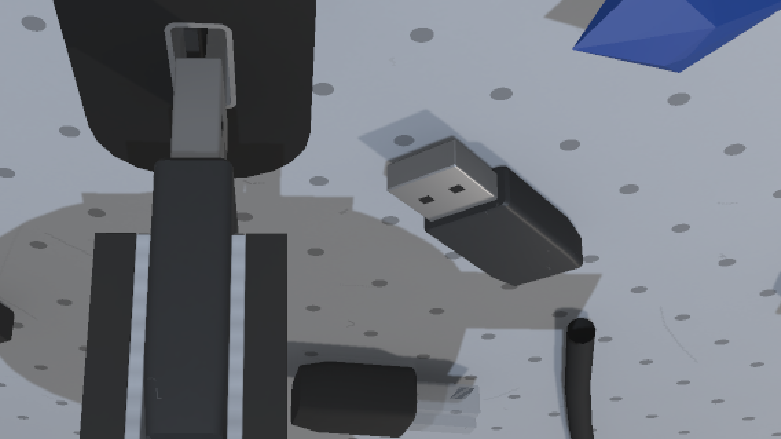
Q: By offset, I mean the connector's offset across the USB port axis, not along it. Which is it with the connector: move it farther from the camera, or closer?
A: Move it closer to the camera, 2.4 mm.
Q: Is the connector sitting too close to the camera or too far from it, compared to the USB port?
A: Too far
